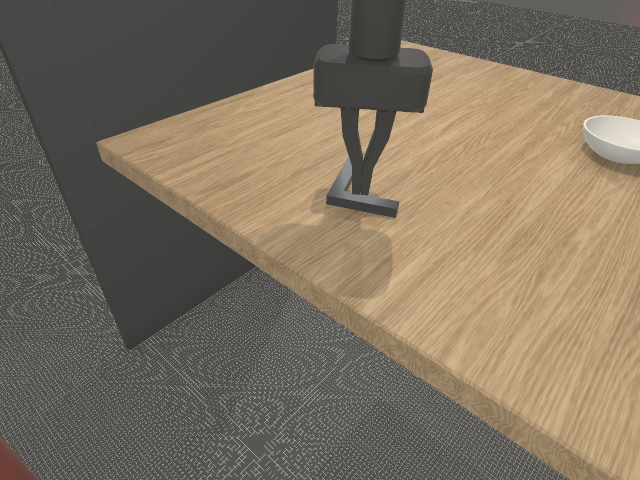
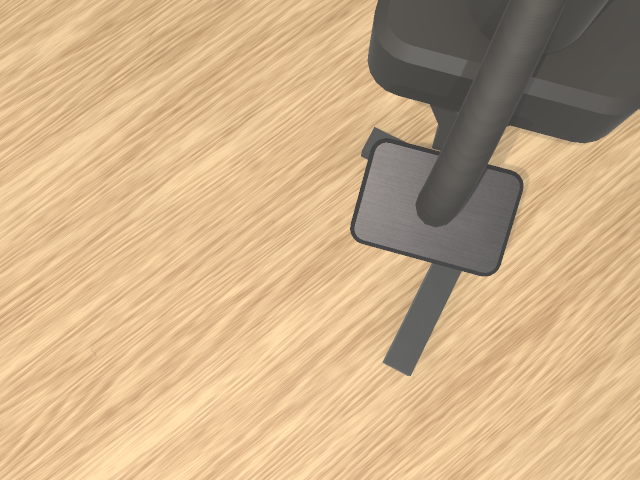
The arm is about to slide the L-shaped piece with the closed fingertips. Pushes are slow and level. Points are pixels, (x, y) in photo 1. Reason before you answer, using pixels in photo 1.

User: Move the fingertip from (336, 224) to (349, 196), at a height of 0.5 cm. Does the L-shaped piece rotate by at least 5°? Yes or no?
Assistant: Center of mass: (353, 185)
Looking along the push, its line passes 0.1 cm right of the center of mass.
That leaves almost no lever to turn it.
Answer: No
